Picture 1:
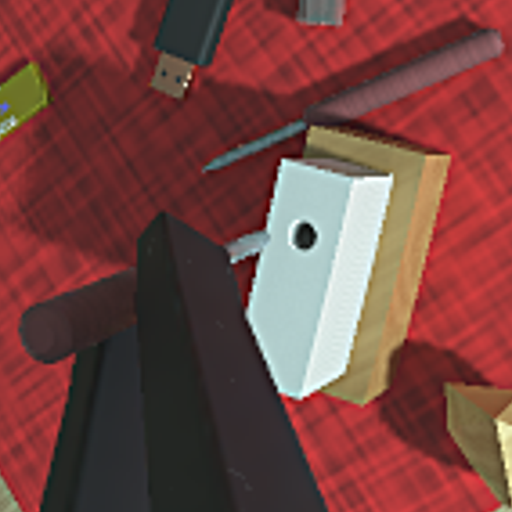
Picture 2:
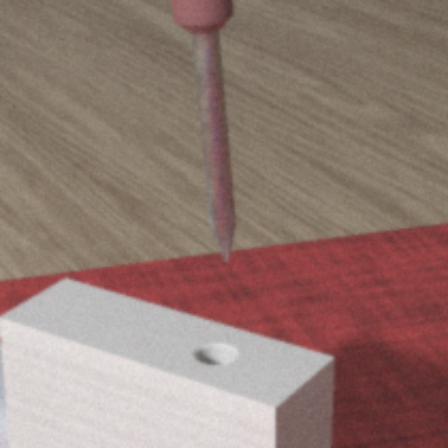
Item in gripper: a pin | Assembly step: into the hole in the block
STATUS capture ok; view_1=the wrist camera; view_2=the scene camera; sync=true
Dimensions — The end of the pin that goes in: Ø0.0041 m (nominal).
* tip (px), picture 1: (270, 235)
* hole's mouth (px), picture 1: (302, 236)
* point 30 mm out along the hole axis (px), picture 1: (250, 246)
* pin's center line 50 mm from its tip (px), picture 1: (181, 274)
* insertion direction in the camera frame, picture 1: [0.48, -0.09, 0.87]
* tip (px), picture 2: (226, 260)
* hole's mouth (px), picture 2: (216, 354)
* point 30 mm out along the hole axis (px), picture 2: (215, 179)
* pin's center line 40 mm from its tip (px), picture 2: (203, 12)
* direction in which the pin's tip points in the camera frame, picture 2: [0.13, 0.88, 0.46]
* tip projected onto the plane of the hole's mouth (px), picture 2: (226, 351)
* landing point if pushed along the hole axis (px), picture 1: (296, 230)
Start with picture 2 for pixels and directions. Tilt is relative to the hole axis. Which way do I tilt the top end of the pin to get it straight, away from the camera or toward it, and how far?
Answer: Away from the camera, 3 degrees
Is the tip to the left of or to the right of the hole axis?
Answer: right
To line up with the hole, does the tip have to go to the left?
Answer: yes
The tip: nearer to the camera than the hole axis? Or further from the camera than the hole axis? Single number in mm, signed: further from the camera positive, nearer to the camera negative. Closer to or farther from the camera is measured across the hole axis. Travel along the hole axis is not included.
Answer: 1.0
